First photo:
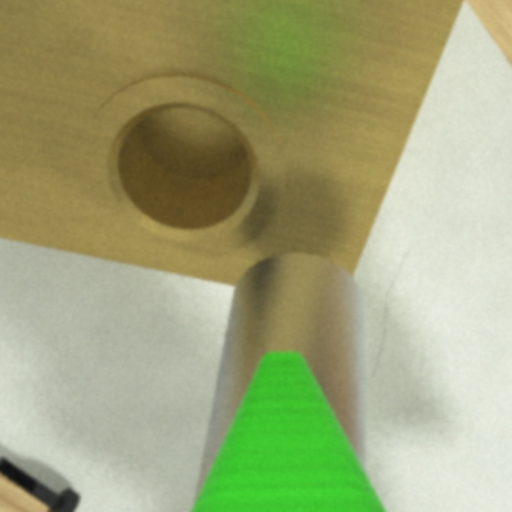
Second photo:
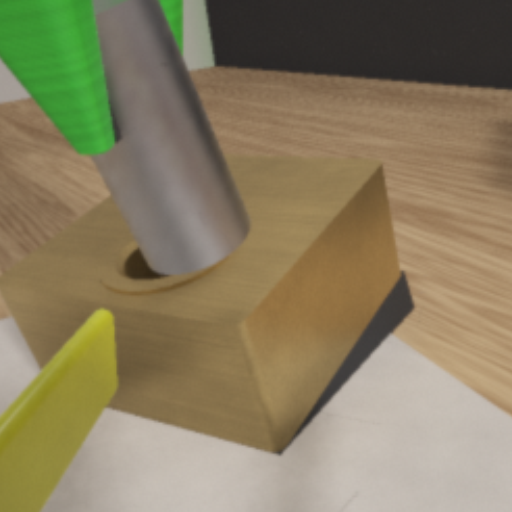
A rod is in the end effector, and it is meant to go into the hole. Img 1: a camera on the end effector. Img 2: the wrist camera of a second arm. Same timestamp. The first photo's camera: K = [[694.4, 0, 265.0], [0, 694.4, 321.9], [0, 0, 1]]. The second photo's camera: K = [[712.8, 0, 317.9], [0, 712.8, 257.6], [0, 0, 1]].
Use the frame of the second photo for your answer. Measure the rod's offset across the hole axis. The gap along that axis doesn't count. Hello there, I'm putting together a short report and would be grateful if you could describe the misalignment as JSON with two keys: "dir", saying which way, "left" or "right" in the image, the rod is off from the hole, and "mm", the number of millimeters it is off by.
{"dir": "right", "mm": 9.3}
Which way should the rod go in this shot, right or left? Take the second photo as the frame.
It should go left.
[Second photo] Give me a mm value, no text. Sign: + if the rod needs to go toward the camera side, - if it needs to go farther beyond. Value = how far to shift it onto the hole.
-32.9
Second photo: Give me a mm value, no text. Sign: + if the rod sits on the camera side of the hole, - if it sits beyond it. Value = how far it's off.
32.9
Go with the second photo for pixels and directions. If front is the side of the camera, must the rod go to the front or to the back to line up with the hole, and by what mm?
To the back, 32.9 mm.
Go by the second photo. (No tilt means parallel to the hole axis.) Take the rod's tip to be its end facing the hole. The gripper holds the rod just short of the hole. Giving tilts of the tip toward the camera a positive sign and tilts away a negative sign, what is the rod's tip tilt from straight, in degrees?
-2°
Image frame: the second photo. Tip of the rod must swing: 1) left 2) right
1
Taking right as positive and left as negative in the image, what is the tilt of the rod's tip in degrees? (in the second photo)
6°
